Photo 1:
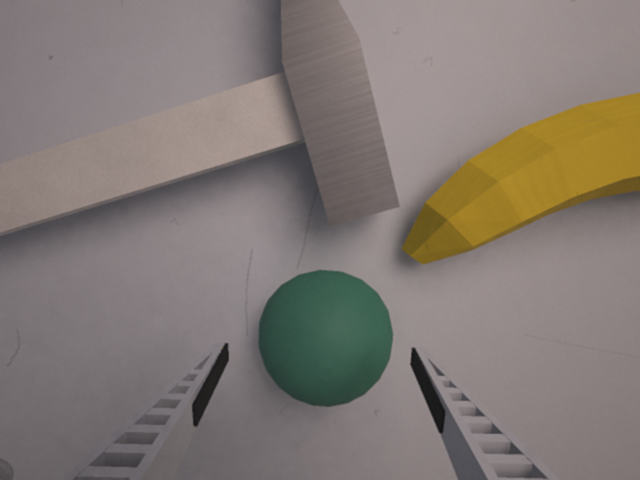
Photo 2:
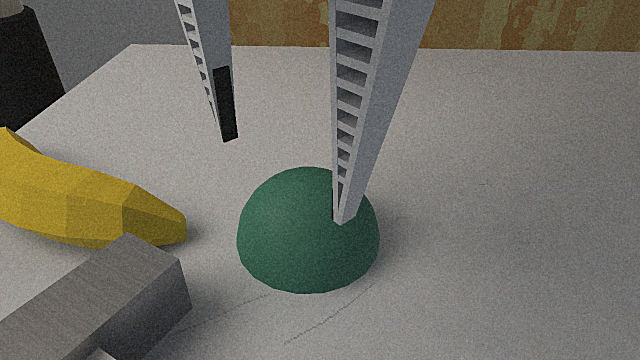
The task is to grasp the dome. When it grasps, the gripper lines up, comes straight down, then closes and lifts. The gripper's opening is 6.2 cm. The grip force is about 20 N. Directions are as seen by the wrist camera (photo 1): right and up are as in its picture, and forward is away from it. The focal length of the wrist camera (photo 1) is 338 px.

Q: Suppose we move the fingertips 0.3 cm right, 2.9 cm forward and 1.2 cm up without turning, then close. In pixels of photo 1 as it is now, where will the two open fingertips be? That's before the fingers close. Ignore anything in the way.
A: [254, 299] and [399, 303]

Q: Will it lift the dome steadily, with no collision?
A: No.

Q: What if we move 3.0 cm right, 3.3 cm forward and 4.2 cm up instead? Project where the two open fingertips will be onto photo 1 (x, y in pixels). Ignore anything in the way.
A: [316, 230] and [458, 233]

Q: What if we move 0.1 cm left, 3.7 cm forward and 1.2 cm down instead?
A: [248, 350] and [386, 353]
